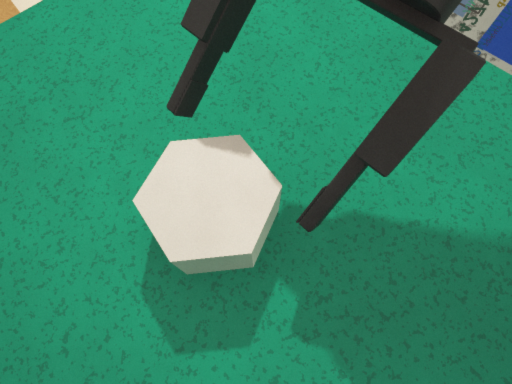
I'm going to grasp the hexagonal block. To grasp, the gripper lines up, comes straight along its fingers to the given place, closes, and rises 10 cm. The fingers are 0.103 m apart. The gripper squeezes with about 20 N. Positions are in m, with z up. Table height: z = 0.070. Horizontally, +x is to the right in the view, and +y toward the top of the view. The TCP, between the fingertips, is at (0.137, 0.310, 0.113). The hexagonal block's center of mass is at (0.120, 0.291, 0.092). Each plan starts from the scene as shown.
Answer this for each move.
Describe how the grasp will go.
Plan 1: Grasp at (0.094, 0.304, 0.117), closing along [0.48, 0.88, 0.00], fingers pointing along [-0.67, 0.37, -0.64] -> It slips out of the fingers as they lift.
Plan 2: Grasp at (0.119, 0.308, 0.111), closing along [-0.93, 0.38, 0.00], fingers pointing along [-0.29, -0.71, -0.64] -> It's held firmly, and lifts cleanly.
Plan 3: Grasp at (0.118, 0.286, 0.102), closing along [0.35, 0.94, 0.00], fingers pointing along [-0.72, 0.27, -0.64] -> It's held firmly, and lifts cleanly.
